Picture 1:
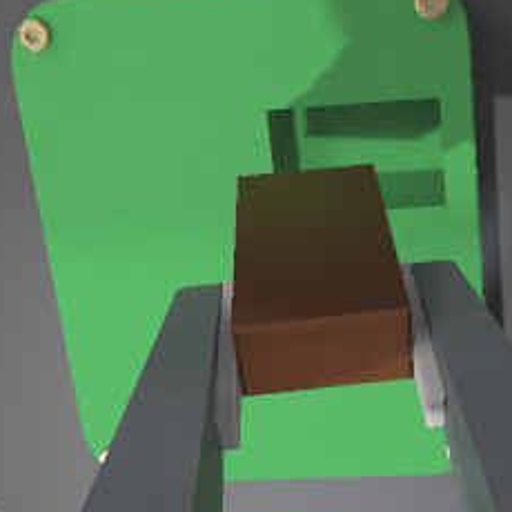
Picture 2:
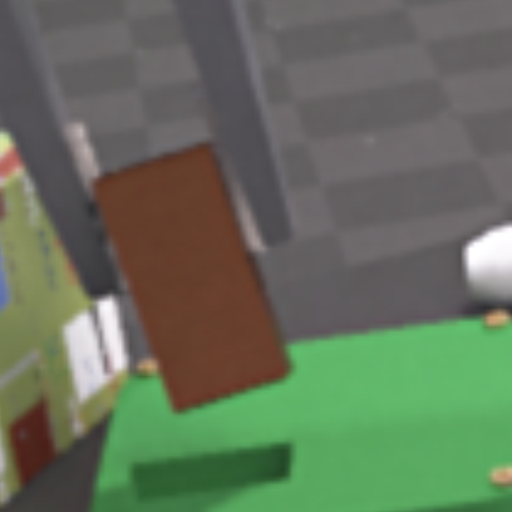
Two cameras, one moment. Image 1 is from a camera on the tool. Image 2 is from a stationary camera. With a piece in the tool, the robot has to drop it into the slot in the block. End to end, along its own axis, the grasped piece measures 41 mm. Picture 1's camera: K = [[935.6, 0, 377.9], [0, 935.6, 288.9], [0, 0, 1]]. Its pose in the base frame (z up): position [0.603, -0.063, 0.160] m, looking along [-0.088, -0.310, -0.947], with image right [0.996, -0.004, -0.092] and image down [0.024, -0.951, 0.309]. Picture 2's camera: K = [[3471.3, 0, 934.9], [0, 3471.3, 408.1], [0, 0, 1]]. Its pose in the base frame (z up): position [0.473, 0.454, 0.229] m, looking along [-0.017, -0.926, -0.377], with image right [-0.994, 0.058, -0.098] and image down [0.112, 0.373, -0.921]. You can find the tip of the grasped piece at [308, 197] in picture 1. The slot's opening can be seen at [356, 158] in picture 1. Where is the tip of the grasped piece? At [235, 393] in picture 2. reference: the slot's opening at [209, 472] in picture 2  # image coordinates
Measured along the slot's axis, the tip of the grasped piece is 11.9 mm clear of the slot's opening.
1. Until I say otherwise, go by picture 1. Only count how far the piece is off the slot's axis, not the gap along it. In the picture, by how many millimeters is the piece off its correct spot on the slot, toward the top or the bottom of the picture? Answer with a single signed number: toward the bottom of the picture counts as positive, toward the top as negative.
+3.9 mm
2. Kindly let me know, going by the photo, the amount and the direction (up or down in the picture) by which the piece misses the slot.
Down, 3.9 mm
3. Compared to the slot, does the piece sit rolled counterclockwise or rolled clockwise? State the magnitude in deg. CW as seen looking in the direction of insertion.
clockwise, 1°
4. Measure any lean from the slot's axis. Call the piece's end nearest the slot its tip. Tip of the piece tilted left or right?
Left
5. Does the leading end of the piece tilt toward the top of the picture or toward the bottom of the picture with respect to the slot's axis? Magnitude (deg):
up, 13°
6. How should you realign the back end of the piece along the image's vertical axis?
Tilt it up
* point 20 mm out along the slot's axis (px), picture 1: [340, 183]
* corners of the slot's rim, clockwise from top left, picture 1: [266, 110], [439, 97], [446, 206], [278, 216]
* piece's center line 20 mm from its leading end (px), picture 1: [315, 263]
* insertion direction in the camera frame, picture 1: [0.09, -0.31, 0.95]
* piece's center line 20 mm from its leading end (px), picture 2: [195, 281]
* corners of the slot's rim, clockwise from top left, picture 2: [130, 464], [293, 441], [290, 479], [122, 503]
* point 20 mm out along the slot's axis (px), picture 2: [188, 361]
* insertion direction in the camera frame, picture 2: [0.10, 0.92, 0.38]
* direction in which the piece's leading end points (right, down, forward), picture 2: [0.30, 0.94, 0.15]
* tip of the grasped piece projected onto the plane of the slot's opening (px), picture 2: [247, 459]
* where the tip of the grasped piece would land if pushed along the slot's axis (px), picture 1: [320, 181]
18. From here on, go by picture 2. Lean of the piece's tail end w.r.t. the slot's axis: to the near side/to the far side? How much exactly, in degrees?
far side, 15°
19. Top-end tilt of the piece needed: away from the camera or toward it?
The top end needs tilting 15° toward the camera.
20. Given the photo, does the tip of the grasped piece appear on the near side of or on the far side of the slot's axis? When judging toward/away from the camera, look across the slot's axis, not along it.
far side
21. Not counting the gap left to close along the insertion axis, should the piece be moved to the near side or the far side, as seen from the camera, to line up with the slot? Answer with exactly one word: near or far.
near
